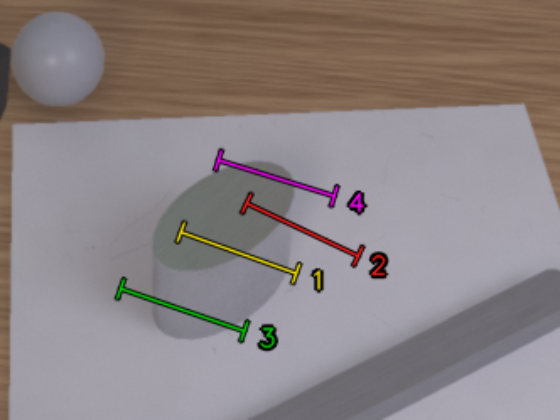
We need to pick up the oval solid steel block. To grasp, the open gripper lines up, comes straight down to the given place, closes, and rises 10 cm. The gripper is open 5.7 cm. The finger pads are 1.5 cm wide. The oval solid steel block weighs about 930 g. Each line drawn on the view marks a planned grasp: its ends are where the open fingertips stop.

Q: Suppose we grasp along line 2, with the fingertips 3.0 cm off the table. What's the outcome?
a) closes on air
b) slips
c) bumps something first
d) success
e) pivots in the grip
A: c
